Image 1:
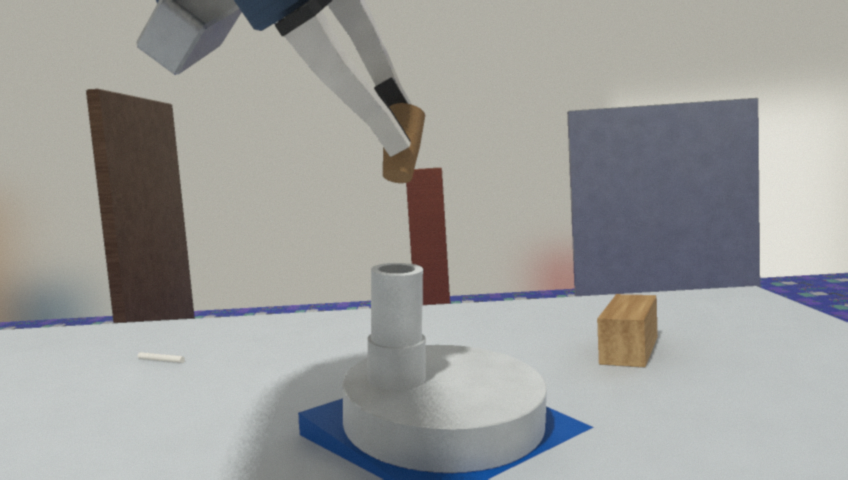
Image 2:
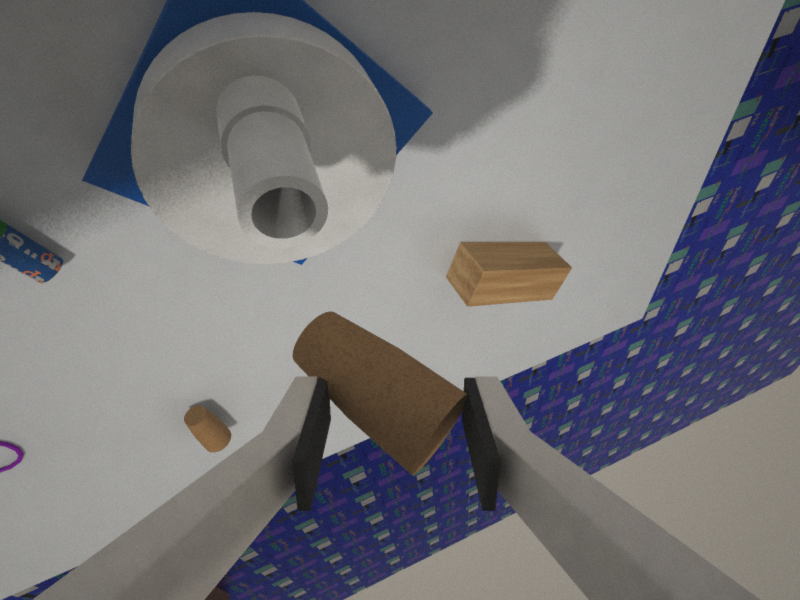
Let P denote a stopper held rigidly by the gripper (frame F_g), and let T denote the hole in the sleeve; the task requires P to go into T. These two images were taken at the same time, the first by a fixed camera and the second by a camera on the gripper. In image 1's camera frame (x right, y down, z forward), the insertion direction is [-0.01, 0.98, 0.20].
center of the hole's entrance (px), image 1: (396, 268)
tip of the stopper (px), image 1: (397, 176)
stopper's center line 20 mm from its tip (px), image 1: (402, 142)
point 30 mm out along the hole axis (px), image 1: (396, 212)
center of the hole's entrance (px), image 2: (284, 214)
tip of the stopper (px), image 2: (316, 338)
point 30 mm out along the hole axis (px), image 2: (302, 283)
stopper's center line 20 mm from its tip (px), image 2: (379, 386)
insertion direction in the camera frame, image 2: [-0.31, -0.73, 0.61]
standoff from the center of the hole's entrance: 48.4 mm
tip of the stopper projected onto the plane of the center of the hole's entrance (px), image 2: (284, 214)
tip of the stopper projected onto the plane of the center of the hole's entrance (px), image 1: (396, 268)
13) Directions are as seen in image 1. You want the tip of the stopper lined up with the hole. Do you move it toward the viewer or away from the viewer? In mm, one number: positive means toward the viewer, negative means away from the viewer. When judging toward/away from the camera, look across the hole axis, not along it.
0.1
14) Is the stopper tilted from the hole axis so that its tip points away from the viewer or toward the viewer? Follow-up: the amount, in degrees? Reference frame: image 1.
32 deg toward
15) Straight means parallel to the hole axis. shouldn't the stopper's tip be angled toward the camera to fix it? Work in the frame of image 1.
no
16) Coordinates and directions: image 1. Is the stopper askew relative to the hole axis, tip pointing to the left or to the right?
left
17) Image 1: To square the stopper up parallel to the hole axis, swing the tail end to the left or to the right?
left
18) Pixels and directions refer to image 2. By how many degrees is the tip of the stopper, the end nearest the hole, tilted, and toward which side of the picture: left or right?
33° to the left
